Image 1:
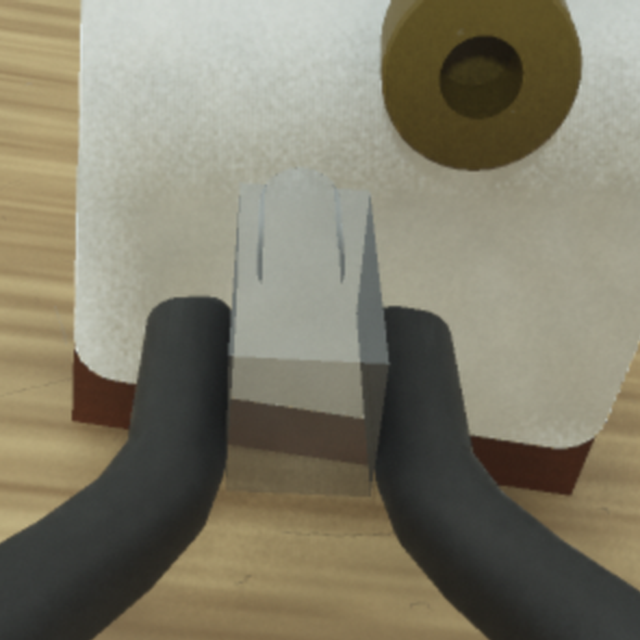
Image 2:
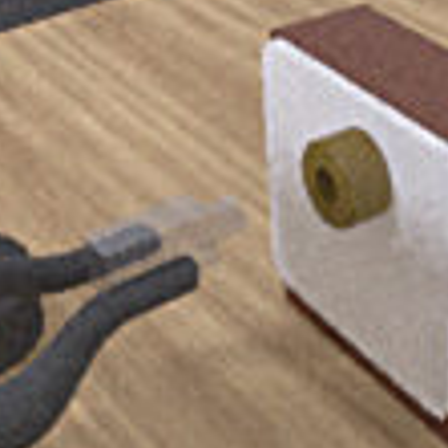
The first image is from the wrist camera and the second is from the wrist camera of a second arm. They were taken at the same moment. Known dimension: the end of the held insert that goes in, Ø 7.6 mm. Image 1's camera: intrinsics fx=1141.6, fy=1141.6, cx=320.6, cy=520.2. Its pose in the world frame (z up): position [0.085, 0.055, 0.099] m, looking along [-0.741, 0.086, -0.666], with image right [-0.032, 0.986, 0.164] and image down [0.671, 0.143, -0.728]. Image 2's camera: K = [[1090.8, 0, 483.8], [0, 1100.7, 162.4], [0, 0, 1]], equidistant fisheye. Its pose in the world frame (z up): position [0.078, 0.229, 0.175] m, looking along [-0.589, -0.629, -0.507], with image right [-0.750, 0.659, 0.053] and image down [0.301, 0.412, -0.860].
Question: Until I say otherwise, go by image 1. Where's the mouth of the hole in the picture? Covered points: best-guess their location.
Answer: x=481, y=78

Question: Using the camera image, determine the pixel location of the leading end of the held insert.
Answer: x=300, y=203

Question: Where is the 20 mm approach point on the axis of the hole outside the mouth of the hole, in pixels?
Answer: x=498, y=170

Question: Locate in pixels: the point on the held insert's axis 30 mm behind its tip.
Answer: x=303, y=400

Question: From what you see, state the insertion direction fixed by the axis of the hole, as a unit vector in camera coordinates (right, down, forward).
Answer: [0.03, -0.67, 0.74]

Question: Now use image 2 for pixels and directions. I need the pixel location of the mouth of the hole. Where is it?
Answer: x=326, y=186

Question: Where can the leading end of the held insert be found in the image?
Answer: x=237, y=212

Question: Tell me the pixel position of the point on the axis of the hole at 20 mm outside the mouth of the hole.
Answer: x=240, y=218

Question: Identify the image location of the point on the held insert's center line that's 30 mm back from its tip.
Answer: x=113, y=266

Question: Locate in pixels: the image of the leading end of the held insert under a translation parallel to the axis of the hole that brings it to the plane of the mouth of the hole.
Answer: x=286, y=193

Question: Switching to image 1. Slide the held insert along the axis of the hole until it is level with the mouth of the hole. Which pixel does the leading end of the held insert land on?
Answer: x=305, y=146

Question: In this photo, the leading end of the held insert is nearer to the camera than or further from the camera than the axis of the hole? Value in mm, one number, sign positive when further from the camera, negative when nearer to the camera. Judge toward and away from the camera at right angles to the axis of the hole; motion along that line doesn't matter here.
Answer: 5.8

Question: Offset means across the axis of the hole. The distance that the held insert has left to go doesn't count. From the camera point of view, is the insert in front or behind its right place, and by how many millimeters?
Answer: Behind, 5.8 mm

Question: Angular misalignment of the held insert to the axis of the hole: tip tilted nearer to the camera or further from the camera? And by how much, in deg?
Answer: nearer, 1.2°

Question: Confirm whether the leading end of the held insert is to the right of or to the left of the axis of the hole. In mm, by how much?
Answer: left, 17.4 mm

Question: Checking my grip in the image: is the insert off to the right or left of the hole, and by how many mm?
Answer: Left, 17.4 mm

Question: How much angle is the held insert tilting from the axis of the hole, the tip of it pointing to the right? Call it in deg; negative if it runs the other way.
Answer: -3.0
